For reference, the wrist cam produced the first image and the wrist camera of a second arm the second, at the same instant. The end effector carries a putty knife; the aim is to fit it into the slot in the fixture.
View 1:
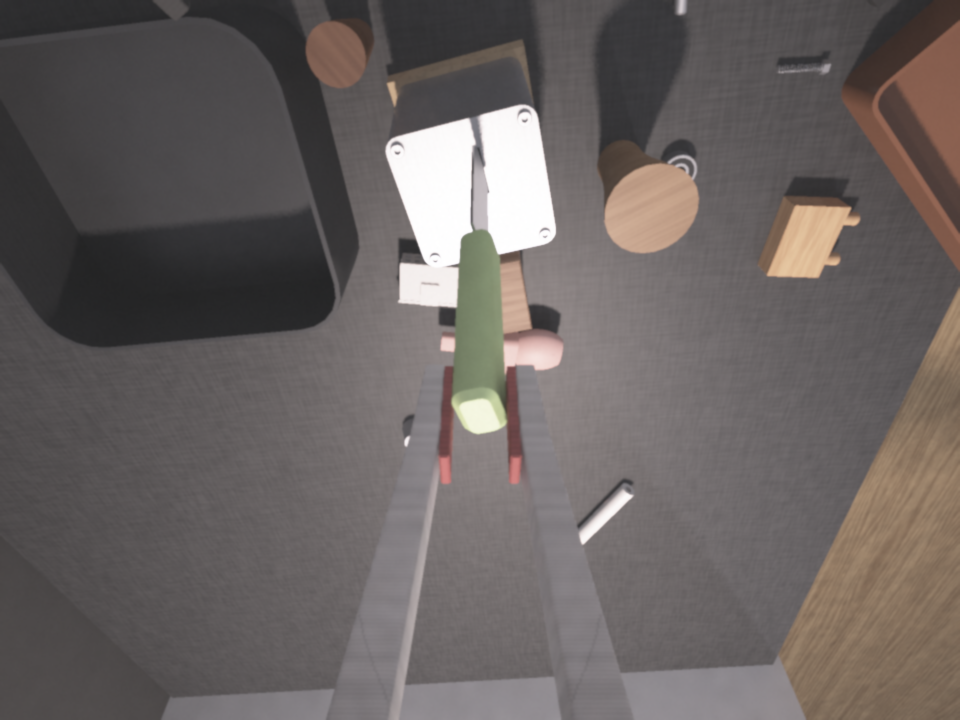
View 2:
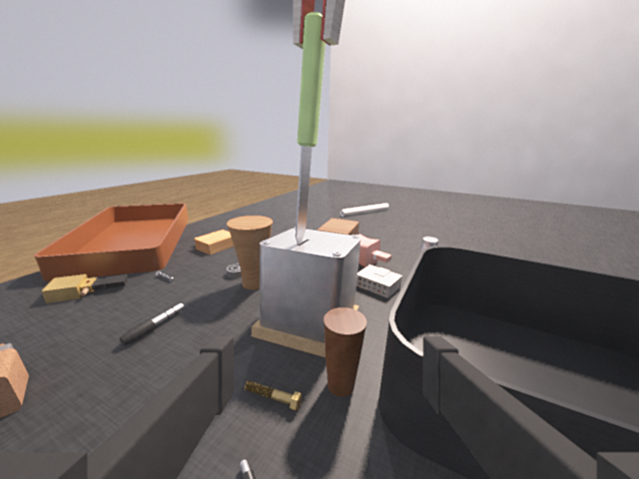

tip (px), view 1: (480, 159)
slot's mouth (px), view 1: (481, 171)
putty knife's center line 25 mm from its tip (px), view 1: (480, 184)
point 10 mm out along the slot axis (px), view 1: (482, 181)
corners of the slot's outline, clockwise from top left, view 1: (472, 148), (479, 147), (490, 193), (483, 194)
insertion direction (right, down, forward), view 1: [-0.04, -0.69, 0.72]
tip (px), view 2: (299, 243)
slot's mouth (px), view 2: (303, 242)
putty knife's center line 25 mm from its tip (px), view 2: (302, 212)
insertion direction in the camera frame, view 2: [-0.06, 0.96, 0.28]
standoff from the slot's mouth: 0.2 mm
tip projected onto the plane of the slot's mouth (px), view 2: (299, 244)
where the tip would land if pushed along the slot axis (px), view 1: (479, 158)
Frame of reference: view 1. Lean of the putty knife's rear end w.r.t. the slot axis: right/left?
left
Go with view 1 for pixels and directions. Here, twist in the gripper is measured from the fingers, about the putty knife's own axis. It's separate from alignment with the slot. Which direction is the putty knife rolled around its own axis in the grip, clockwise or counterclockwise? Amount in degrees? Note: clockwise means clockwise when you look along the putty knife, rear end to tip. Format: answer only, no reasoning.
17° counterclockwise
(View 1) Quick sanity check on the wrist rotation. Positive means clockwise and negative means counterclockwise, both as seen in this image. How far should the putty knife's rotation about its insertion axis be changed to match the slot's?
4°
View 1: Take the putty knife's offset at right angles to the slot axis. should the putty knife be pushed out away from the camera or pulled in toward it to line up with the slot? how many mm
pushed out away from the camera, 6.1 mm
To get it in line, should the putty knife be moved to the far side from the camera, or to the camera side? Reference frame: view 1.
To the far side from the camera, 6.1 mm.
